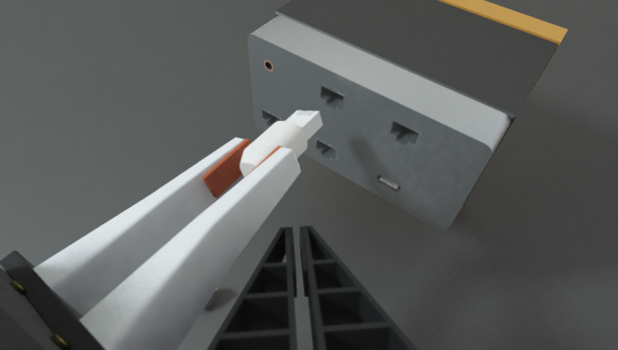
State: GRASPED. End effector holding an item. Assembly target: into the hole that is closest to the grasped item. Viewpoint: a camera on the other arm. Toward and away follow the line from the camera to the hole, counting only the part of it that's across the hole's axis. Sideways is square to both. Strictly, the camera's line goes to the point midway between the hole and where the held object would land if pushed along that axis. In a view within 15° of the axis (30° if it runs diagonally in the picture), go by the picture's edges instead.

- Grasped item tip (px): [310, 117]
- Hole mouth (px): [331, 97]
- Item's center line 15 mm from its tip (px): [290, 135]
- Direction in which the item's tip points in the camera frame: [0.52, -0.58, 0.62]
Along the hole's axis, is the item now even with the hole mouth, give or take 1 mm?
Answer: No
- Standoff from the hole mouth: 17.5 mm
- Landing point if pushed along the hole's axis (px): [332, 96]
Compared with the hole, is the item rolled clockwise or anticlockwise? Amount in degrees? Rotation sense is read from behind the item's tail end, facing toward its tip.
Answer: 24° anticlockwise
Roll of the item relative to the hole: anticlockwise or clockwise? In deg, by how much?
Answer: 24° anticlockwise
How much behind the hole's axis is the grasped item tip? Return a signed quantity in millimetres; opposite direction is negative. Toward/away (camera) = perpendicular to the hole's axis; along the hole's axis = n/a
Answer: -0.9
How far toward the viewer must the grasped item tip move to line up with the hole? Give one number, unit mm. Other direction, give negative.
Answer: -0.9
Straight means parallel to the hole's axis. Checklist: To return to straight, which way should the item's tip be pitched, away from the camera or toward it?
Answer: The tip should be pitched 7° toward the camera.
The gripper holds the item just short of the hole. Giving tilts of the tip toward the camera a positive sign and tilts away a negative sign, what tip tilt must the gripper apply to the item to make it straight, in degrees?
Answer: +7°
